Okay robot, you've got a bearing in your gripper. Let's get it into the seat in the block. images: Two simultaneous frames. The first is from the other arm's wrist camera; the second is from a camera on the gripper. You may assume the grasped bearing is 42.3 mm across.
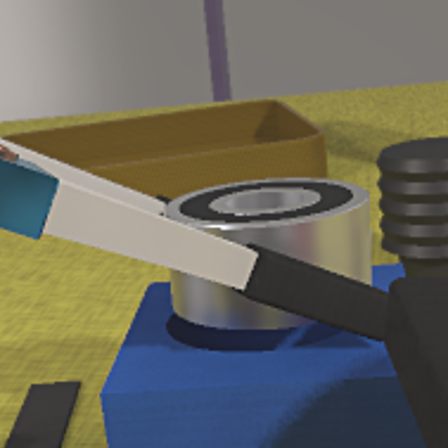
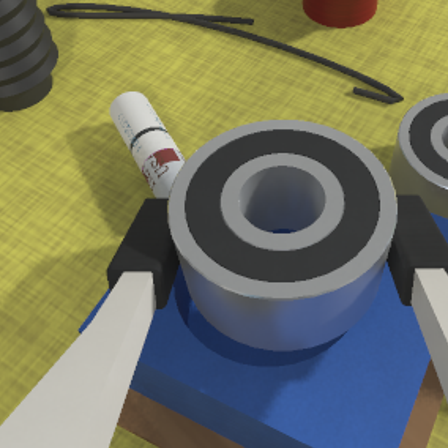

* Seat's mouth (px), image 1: (263, 315)
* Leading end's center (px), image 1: (271, 296)
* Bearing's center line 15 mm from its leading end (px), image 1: (266, 227)
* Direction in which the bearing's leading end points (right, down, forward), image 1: [0.10, 0.93, 0.36]
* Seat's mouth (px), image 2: (269, 274)
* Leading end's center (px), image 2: (283, 259)
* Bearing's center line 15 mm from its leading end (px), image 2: (282, 217)
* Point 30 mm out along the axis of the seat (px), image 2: (265, 190)
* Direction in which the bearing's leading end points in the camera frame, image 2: [0.01, 0.57, 0.82]
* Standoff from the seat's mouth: 5 mm
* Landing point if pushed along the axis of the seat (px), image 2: (283, 270)
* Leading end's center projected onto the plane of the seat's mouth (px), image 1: (273, 318)
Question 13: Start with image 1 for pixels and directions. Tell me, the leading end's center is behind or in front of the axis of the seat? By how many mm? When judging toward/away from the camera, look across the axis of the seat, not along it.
2 mm in front
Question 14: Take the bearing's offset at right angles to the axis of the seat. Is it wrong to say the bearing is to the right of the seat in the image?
No
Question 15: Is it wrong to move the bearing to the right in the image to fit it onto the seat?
Yes
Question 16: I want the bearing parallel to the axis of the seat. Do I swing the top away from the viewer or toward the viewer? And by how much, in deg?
1 degree toward
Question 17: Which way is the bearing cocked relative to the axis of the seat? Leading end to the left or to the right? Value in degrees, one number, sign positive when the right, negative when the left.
-1
